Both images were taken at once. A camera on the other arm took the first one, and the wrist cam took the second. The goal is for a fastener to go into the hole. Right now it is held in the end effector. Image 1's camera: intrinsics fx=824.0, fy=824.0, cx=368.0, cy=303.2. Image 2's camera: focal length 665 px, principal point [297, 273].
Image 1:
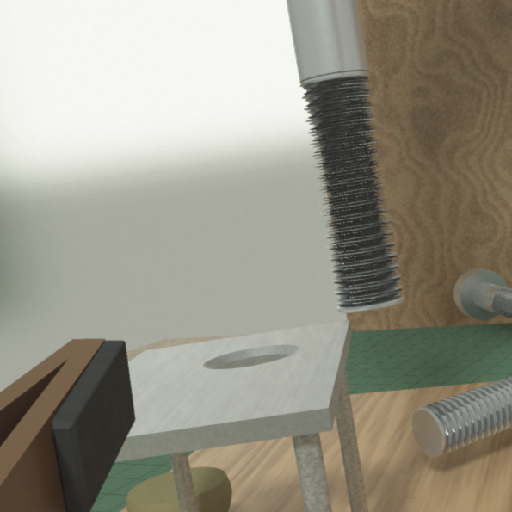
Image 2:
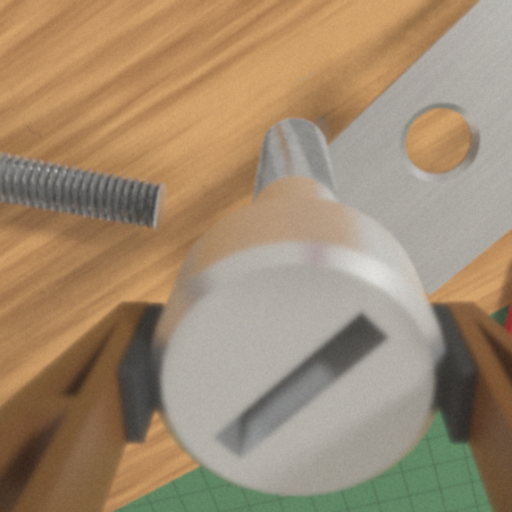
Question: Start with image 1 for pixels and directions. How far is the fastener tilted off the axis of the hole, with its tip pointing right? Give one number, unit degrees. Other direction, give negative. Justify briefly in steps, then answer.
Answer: Tip at [371, 306]
50 mm back along its center line: [342, 129]
If it were straight, that would be at [343, 129]
The difference has a component of 1.1 px left
At about 3.61 px/mm, that's 1.1 / 3.61 = 0.3 mm
Its tail end leans asin(0.3 / 50) = 0° that way
Final answer: 0
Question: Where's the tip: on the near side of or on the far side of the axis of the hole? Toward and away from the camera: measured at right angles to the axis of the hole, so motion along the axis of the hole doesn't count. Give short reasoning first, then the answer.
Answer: Image 1: tip at [371, 306], hole at [252, 356]
Image 2: tip at [294, 149], hole at [439, 143]
Let g be the gap along the axis, d the offset away from image 1's camera, and s the offset to the right in image 1
s ≈ 33.3 mm
In image 1 it looks 8.0 mm out along the axis: 0.98 g + 0.18 d - 0.01 s = 8.0
In image 2 it looks -32.7 mm across the axis (right is positive): -0.99 d - 0.12 s = -32.7
Solving: g = 3.2 mm, d = 29.0 mm
Final answer: far side
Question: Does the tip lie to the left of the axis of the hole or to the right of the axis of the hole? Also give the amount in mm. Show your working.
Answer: Tip at [371, 306], hole at [252, 356]
Gap along the axis ≈ 3.5 mm
Pushed straight in, it lands at [373, 317]
Its miss has a component of 125.0 px right
Scale that way ≈ 3.76 px/mm
Offset = 125.0 / 3.76 = 33.2 mm
Final answer: right, 33.2 mm
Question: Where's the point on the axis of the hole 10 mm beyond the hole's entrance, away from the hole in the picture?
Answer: [245, 317]
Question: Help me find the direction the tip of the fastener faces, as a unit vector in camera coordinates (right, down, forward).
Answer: [0.16, 0.98, 0.14]
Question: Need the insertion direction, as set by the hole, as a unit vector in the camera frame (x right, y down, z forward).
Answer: [0.15, 0.98, 0.14]
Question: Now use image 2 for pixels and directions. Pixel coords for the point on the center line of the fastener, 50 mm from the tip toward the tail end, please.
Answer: [295, 201]
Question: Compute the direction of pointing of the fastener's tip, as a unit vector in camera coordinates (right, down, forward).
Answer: [-0.01, -0.41, 0.91]
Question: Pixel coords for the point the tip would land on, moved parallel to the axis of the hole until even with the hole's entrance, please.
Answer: [294, 147]
